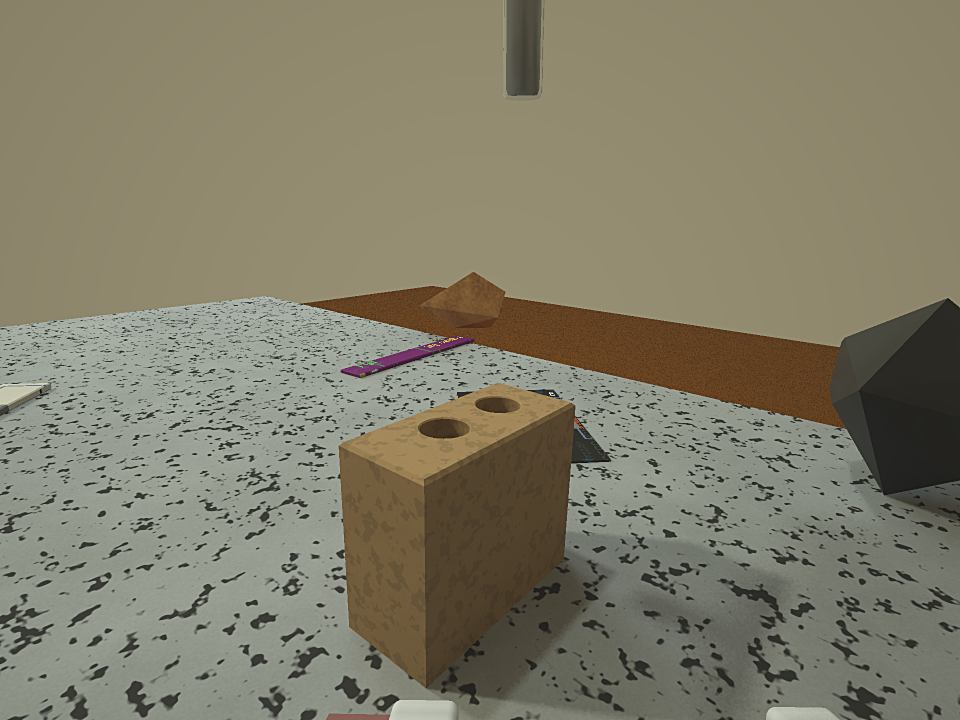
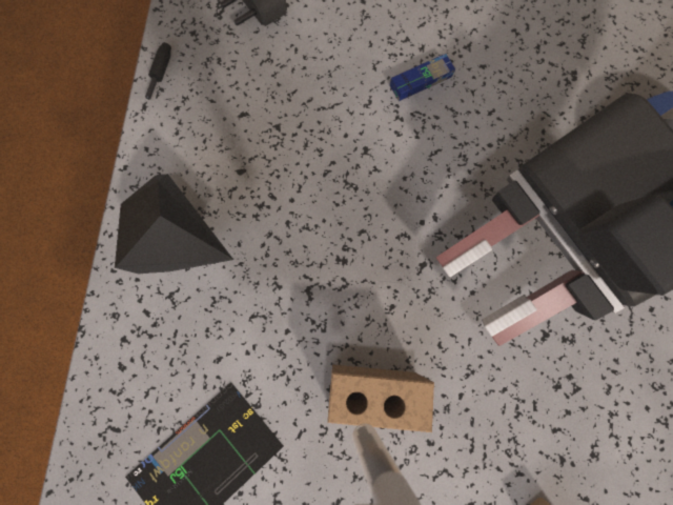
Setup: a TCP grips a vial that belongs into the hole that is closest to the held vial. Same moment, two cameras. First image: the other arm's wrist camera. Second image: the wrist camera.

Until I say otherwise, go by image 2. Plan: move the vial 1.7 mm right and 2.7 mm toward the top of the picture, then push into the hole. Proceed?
No. That move goes the wrong way. Swing the vial's back end 3.1° left, pivoting on its tip. Move the vial 1.7 mm right and 2.7 mm toward the bottom of the picture. Then push it straight in.
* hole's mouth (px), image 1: [498, 404]
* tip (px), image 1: [522, 98]
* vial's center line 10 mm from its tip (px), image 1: [523, 46]
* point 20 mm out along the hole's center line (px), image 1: [500, 328]
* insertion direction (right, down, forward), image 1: [-0.02, 0.96, 0.28]
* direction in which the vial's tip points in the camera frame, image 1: [0.01, 0.95, 0.32]
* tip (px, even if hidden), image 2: [364, 436]
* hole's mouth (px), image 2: [356, 403]
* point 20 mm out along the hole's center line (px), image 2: [359, 411]
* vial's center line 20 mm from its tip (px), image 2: [373, 455]
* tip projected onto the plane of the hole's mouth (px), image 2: [353, 397]
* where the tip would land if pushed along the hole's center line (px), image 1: [510, 404]
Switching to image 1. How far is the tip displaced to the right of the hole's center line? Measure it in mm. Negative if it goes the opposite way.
3.2
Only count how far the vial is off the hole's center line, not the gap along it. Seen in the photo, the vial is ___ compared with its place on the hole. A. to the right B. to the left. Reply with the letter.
A
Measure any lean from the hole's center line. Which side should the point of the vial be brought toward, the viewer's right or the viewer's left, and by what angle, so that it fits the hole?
The viewer's left, 1.6°
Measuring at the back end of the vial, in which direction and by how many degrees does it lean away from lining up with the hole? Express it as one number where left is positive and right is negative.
+1.6°
